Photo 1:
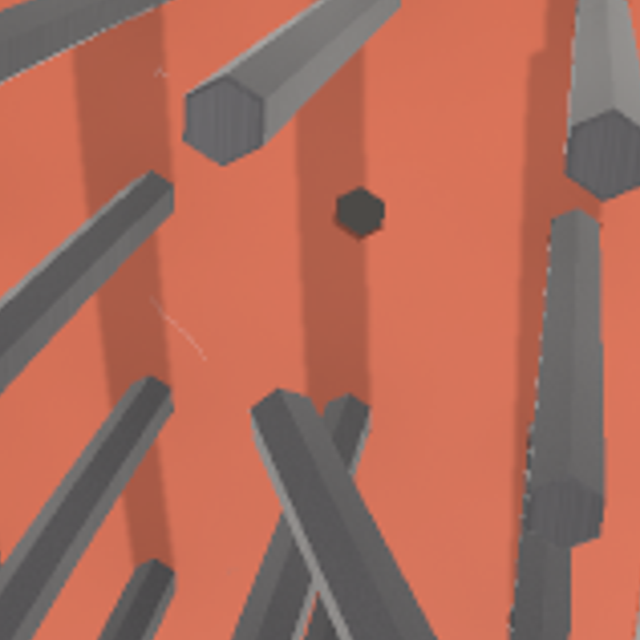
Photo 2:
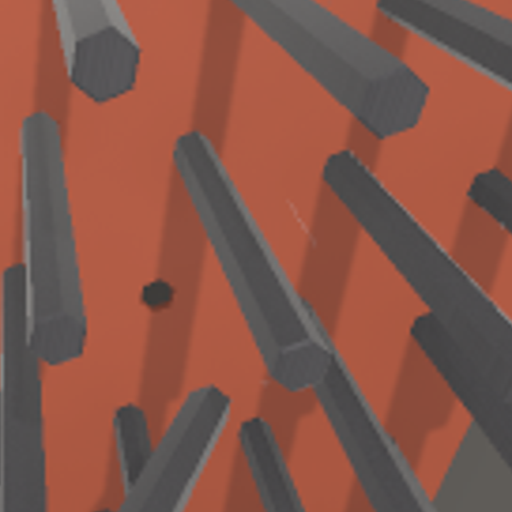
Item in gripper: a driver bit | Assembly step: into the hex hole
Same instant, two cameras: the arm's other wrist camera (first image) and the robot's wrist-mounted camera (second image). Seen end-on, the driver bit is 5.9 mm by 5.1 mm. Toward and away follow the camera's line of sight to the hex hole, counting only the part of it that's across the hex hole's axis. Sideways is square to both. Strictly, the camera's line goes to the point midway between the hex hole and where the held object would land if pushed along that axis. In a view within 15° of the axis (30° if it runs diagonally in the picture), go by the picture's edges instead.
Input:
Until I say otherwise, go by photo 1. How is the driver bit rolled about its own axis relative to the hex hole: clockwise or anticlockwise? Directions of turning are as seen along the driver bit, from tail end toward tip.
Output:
anticlockwise

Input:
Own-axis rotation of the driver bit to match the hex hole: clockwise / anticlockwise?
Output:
clockwise

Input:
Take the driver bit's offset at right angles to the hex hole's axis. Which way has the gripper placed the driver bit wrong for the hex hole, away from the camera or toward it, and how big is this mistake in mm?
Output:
Away from the camera, 5 mm.

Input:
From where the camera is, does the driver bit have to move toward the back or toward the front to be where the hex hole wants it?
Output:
front

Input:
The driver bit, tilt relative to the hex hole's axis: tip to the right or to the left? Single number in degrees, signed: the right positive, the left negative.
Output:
-23

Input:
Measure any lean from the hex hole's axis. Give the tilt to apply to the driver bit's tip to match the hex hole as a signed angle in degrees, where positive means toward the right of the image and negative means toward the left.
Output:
+23°

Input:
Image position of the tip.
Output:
[280, 416]

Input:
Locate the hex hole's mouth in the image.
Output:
[359, 213]

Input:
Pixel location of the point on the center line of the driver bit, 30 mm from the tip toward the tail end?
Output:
[379, 622]

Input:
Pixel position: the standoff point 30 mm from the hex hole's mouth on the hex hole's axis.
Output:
[310, 302]

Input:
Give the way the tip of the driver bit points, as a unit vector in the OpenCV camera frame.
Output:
[-0.39, -0.53, 0.75]

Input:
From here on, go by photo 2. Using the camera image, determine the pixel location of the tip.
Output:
[209, 404]

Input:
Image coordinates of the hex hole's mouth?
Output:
[157, 296]

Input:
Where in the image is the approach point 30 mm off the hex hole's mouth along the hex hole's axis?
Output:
[184, 387]

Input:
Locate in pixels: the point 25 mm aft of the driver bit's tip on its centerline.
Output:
[158, 497]

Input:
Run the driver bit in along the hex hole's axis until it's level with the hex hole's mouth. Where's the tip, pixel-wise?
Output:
[164, 265]

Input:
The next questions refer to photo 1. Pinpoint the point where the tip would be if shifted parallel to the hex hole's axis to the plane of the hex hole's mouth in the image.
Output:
[356, 261]

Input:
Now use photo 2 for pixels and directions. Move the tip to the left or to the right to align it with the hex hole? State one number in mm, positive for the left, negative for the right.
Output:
3

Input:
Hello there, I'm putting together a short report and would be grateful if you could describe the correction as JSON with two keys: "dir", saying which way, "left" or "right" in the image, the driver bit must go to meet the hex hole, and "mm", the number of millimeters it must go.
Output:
{"dir": "left", "mm": 3}
